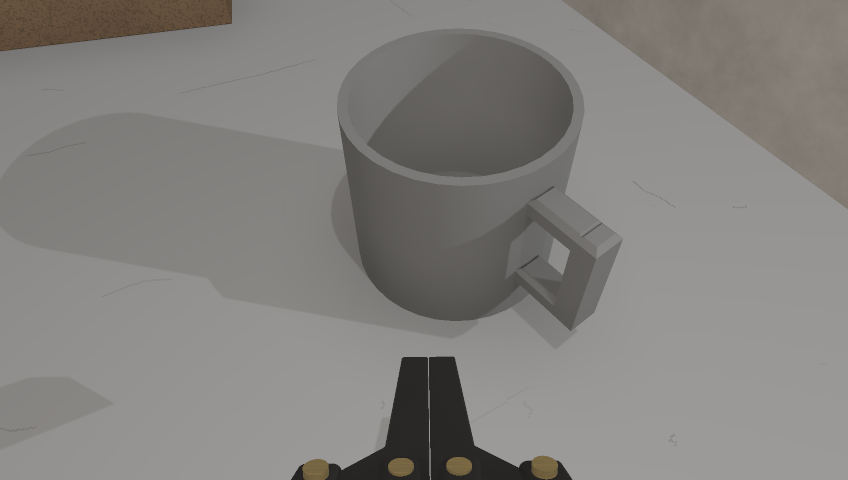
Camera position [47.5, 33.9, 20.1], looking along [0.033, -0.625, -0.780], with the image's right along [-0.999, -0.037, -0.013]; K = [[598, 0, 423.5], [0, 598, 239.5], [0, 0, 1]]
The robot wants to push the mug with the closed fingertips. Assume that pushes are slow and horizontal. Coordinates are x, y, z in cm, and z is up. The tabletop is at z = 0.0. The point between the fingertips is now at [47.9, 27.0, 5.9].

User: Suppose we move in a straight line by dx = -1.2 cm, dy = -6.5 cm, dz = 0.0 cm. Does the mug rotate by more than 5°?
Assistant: No.

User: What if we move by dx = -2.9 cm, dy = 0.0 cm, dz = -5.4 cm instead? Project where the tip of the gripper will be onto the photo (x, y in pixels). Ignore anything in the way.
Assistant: [517, 452]

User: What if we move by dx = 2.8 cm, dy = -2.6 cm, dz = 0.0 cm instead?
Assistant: [332, 290]

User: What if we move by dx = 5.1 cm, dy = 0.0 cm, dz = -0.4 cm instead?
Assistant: [236, 376]

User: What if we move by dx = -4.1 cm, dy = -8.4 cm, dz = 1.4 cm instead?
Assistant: [562, 123]

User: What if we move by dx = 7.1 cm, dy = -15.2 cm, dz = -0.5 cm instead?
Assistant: [273, 48]

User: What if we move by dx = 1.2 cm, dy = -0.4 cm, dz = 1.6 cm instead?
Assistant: [377, 328]
